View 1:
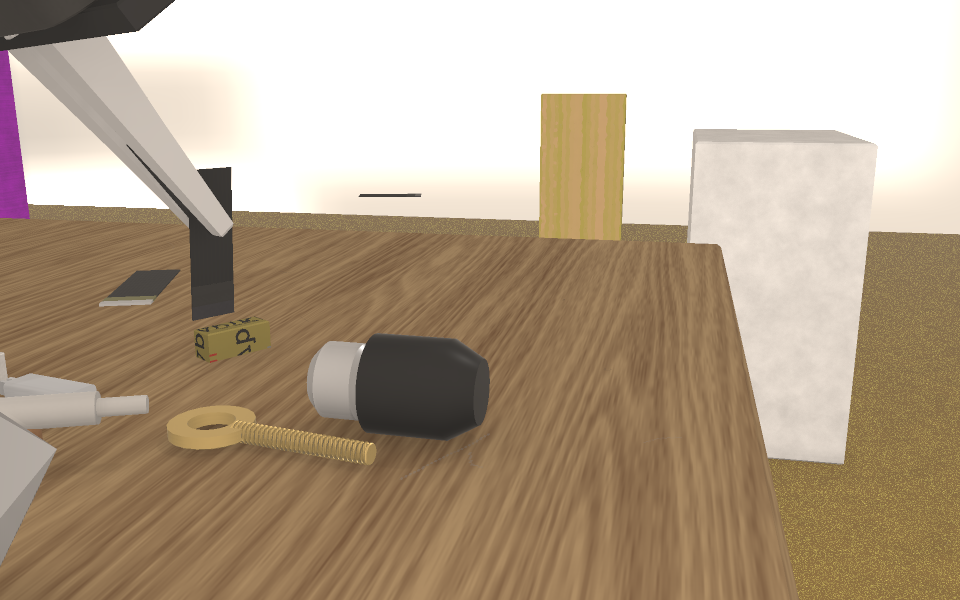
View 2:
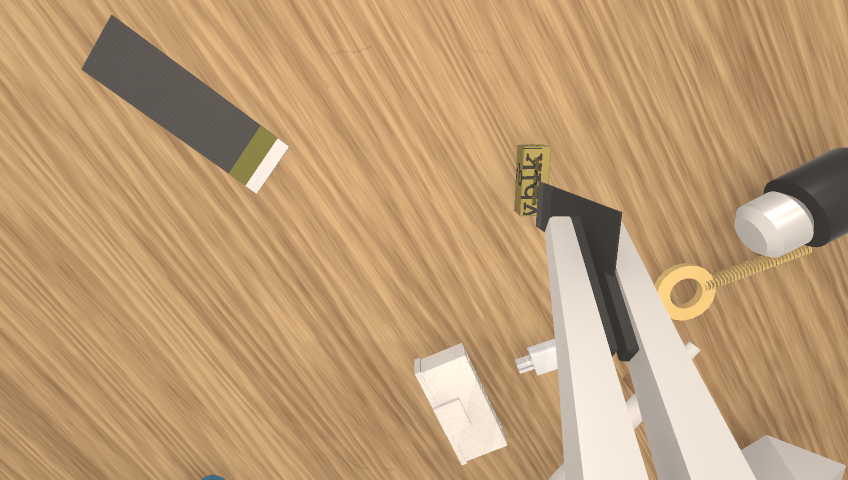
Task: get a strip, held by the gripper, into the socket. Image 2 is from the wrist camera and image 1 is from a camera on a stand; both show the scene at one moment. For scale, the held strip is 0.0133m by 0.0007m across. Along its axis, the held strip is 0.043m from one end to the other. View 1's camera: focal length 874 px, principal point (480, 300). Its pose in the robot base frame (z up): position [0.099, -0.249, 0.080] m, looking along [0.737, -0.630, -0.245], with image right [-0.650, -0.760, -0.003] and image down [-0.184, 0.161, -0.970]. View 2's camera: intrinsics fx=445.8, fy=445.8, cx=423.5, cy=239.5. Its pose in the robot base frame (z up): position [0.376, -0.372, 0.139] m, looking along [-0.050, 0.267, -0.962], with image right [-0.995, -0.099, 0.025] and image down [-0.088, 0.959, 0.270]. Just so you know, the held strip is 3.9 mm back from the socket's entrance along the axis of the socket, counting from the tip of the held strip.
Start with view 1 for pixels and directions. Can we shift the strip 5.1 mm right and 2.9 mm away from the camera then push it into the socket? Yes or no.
No. Tilt the strip's back end 3° left and 4° away from the camera, pivoting on its tip. Then make that move, and push it straight in.
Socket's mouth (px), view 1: (232, 324)
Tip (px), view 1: (213, 316)
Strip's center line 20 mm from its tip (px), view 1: (211, 250)
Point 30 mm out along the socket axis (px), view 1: (224, 225)
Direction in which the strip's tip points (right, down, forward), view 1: [-0.07, 0.95, 0.30]
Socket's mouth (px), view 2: (535, 182)
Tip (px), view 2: (538, 204)
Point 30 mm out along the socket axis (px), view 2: (570, 201)
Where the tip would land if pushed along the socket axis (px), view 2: (534, 201)
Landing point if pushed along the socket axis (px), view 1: (214, 328)
